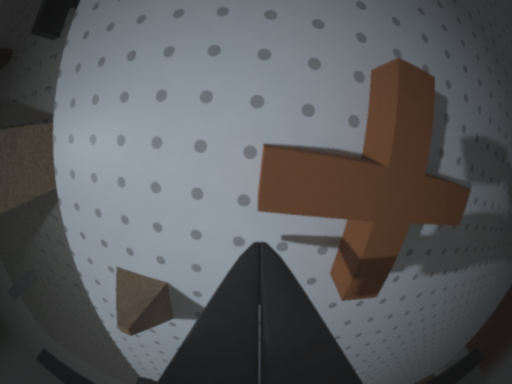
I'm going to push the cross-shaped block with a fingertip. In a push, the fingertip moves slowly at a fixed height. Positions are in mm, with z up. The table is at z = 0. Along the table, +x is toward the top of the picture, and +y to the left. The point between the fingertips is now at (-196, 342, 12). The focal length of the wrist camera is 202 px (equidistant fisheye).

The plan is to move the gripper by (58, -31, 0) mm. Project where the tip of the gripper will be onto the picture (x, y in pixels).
(320, 144)

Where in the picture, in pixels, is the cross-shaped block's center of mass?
(386, 190)

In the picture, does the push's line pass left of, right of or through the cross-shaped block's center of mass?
Left of it

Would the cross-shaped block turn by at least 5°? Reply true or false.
true
